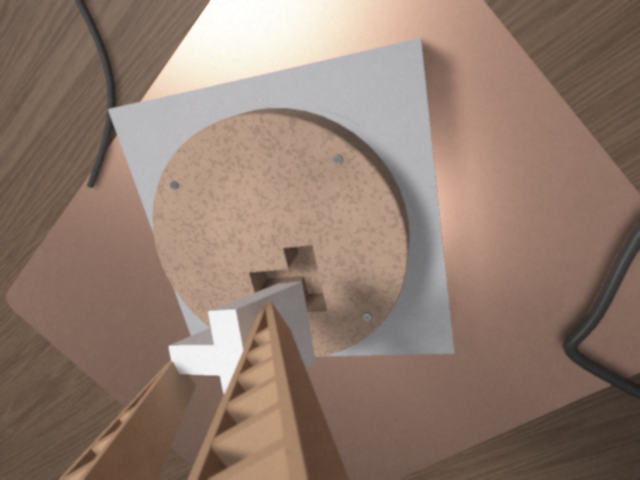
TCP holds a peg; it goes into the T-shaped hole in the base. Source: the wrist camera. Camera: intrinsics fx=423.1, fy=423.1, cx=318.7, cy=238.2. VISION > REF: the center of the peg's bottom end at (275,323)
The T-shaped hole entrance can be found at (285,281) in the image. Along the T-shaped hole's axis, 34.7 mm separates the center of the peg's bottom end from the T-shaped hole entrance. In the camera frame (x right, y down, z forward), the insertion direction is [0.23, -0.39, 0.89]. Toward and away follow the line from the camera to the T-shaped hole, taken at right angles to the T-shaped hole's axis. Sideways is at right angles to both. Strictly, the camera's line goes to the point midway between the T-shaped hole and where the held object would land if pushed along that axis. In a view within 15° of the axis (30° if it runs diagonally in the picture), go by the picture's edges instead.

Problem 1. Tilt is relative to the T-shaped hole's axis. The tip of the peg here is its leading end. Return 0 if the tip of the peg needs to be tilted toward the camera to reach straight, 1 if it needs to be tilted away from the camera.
0
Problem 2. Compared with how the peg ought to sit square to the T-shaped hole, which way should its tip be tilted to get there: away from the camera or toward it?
Toward it
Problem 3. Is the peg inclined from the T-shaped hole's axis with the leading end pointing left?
No
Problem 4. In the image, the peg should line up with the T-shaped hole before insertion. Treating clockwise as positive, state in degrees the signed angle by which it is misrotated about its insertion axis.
-5°
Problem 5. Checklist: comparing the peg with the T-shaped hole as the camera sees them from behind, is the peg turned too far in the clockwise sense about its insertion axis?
No
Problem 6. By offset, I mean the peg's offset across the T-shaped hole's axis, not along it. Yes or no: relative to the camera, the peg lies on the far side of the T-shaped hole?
No
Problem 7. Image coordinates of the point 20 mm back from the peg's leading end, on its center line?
(244,339)
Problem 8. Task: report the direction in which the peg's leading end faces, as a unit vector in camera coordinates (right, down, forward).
[0.47, -0.12, 0.88]
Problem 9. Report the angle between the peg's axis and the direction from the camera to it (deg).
38°
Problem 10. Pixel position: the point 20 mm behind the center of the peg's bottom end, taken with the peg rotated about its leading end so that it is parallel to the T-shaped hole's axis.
(257,355)
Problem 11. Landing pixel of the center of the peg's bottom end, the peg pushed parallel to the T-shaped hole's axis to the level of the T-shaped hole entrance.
(298,281)
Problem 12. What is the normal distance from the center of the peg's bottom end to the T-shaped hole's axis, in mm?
7 mm
